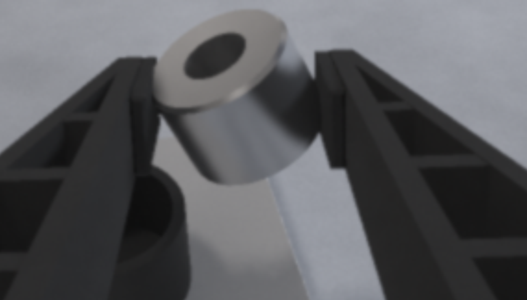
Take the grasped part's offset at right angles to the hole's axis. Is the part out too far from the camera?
No
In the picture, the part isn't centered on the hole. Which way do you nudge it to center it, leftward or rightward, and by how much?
Leftward, 25.9 mm
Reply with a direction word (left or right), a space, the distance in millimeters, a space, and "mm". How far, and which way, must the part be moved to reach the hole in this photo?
left 25.9 mm
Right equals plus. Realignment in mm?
-25.9 mm
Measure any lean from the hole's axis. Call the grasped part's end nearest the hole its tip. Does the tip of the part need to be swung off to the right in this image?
No.
